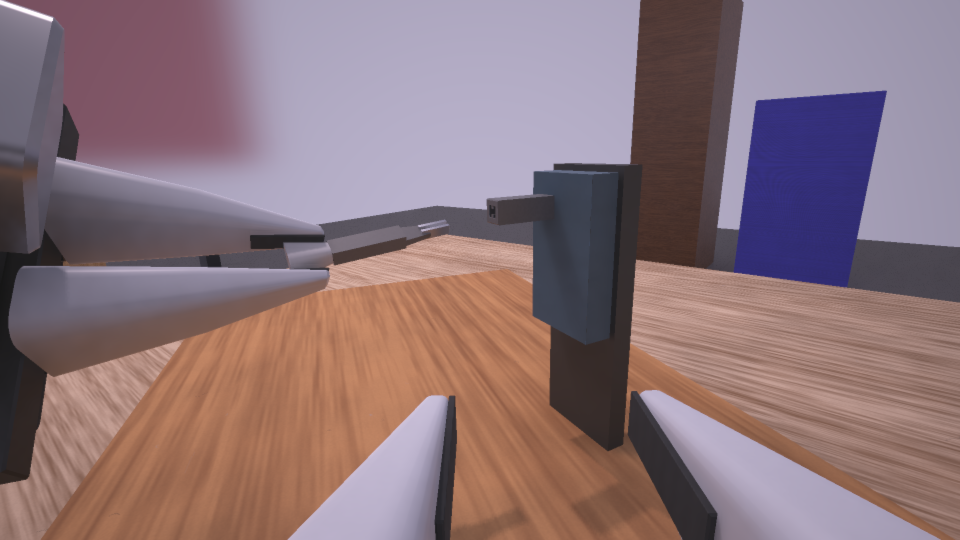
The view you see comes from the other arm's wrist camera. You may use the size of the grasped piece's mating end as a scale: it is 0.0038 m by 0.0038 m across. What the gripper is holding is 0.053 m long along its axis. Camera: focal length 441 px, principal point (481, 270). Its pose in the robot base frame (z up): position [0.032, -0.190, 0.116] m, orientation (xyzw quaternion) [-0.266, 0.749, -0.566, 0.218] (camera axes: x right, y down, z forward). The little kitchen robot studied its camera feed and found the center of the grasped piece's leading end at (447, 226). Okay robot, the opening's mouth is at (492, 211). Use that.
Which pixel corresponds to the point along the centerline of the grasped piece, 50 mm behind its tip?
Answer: (300, 259)
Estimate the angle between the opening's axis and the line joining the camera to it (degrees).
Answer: 61°
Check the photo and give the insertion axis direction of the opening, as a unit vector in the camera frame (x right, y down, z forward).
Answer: [0.88, -0.15, 0.45]
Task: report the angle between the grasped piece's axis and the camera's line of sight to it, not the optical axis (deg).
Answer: 68°
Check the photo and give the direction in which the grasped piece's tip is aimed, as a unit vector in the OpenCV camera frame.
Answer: [0.87, -0.25, 0.43]
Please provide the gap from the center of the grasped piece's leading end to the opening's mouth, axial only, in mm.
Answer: 13.8 mm
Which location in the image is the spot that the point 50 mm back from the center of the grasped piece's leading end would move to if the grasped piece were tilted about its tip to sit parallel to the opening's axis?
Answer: (297, 243)
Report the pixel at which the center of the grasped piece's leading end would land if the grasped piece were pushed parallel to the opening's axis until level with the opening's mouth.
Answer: (481, 222)
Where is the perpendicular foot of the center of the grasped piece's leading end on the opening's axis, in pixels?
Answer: (456, 215)
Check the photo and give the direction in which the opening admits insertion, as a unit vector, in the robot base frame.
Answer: [-0.37, -0.93, 0.00]
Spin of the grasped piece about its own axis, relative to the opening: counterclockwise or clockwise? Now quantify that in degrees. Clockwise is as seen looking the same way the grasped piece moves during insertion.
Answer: Hard to tell from this view: probably between 48° clockwise and 4° clockwise. A closer look or another angle would help.
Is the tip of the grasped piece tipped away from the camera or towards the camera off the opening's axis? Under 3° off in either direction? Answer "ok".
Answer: ok
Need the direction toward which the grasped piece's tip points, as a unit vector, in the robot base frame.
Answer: [-0.36, -0.93, 0.10]
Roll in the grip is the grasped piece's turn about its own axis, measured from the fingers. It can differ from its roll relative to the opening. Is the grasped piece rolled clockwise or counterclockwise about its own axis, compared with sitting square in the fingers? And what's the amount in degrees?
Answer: Unclear from this view: probably between 5° counterclockwise and 49° counterclockwise. I'd look again from closer, or from another side.
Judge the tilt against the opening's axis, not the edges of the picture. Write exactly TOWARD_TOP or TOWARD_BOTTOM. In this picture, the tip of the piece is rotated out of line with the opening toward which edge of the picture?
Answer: TOWARD_TOP
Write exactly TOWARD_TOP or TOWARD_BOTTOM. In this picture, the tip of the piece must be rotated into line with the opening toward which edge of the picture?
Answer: TOWARD_BOTTOM
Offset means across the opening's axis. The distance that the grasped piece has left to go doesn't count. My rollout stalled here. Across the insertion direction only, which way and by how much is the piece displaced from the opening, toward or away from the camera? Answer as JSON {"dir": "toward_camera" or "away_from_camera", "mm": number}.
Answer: {"dir": "away_from_camera", "mm": 9.1}
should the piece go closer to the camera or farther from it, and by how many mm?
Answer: closer to the camera, 9.1 mm
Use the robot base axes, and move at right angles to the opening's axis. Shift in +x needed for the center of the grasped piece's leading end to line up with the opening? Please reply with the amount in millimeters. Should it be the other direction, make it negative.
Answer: -7.8
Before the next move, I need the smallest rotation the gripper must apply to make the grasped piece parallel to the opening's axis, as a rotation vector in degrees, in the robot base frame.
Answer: [6, -2, 0]
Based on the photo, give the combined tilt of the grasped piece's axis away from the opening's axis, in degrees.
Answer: 6°
